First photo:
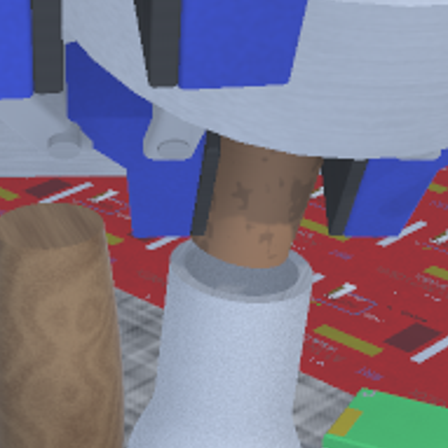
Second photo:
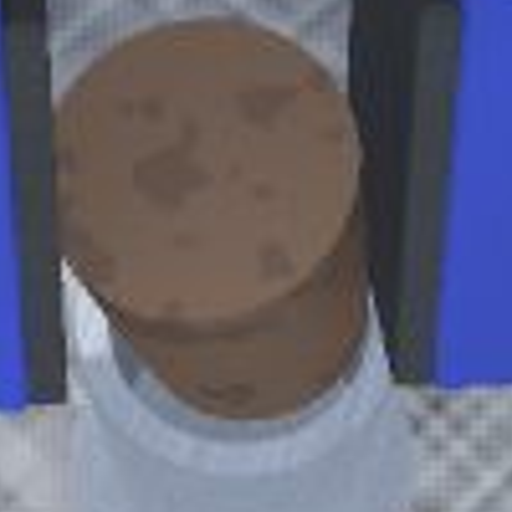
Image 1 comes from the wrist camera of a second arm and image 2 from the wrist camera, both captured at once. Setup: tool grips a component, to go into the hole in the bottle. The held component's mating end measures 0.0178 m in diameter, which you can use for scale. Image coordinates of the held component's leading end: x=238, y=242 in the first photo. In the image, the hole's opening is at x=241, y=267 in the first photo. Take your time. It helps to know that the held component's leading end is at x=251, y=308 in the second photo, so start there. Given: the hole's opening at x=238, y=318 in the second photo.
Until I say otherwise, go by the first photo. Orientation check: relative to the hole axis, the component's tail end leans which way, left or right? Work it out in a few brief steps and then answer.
Leading end at x=238, y=242
10 mm back along its center line: x=254, y=188
If it were straight, that would be at x=246, y=187
The difference has a component of 8.1 px right
At about 6.36 px/mm, that's 8.1 / 6.36 = 1.3 mm
Its tail end leans asin(1.3 / 10) = 7° that way, so its leading end points left
So: Right

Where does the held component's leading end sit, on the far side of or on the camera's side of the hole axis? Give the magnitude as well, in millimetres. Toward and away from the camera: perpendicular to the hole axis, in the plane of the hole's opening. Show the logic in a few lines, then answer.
The first photo: leading end at x=238, y=242, hole at x=241, y=267
The second photo: leading end at x=251, y=308, hole at x=238, y=318
Let g be the gap along the axis, d the offset away from the first photo's camera, and s the offset to the right in the first photo
s ≈ -1.0 mm
In the first photo it looks 3.8 mm out along the axis: 0.88 g + 0.47 d = 3.8
In the second photo it looks 0.6 mm out along the axis: 0.35 g - 0.93 d + 0.11 s = 0.6
Solving: g = 3.9 mm, d = 0.7 mm
So: Far side, 0.7 mm
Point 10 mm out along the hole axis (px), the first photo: x=249, y=212
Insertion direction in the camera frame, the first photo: [-0.08, 0.90, 0.43]
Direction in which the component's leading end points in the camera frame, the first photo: [-0.21, 0.89, 0.41]
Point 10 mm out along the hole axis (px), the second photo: x=238, y=265
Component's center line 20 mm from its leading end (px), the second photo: x=208, y=194
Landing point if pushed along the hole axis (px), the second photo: x=251, y=328
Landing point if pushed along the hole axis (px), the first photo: x=235, y=264

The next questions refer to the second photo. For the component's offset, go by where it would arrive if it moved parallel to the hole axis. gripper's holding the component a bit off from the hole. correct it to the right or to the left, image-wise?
to the left

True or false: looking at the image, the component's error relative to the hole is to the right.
True
